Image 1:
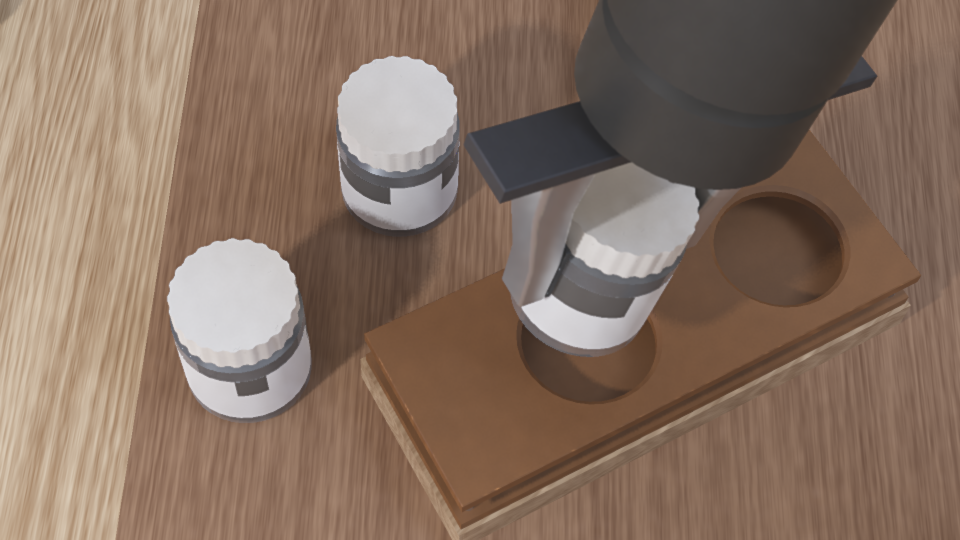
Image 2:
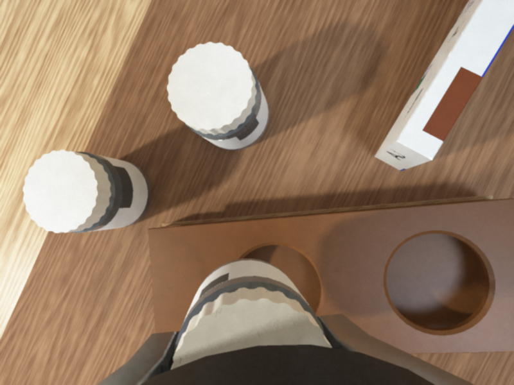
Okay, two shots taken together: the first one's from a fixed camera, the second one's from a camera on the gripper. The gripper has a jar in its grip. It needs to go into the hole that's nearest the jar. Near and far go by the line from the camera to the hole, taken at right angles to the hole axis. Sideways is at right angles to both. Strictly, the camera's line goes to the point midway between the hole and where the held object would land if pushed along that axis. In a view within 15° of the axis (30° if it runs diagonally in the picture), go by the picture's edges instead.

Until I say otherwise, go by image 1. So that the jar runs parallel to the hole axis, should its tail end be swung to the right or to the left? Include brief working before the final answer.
Leading end at [576, 299]
50 mm back along its center line: [620, 213]
If it were straight, that would be at [589, 224]
The difference has a component of 28.2 px to the right
At about 3.23 px/mm, that's 28.2 / 3.23 = 8.7 mm
Its tail end leans asin(8.7 / 50) = 10° that way, so its leading end points to the left
=> left
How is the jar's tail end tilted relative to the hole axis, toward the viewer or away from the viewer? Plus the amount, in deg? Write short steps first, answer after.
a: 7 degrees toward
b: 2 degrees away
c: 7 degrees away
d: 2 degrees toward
Leading end at [576, 299]
50 mm back along its center line: [620, 213]
If it were straight, that would be at [589, 224]
The difference has a component of 17.8 px away from the viewer
At about 2.75 px/mm, that's 17.8 / 2.75 = 6.5 mm
Its tail end leans asin(6.5 / 50) = 7° that way, so its leading end points toward the viewer
=> c
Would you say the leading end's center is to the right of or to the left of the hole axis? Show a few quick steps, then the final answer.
Leading end at [576, 299], hole at [589, 337]
Gap along the axis ≈ 35.6 mm
Pushed straight in, it lands at [567, 346]
Its miss has a component of 19.9 px to the left
Scale that way ≈ 2.8 px/mm
Offset = 19.9 / 2.8 = 7.1 mm
=> left
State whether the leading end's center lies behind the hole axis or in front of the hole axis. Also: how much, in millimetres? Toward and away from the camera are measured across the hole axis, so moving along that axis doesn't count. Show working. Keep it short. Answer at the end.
Image 1: leading end at [576, 299], hole at [589, 337]
Image 2: leading end at [247, 311], hole at [275, 290]
Let g be the gap along the axis, d the offset away from image 1's camera, and s the offset to the right in image 1
s ≈ -7.1 mm
In image 1 it looks 11.4 mm out along the axis: 0.45 g + 0.89 d + 0.01 s = 11.4
In image 2 it looks 12.9 mm out along the axis: 0.27 g - 0.93 d + 0.24 s = 12.9
Solving: g = 35.9 mm, d = -5.3 mm
=> 5.3 mm in front
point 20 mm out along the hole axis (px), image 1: [594, 311]
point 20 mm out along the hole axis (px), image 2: [271, 301]
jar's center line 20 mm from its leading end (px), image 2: [248, 328]
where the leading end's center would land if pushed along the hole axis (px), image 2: [259, 290]
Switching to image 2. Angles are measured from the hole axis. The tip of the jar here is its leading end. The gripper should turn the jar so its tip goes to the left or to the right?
So the tip goes to the right.
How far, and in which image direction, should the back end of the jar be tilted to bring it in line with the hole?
11° to the left
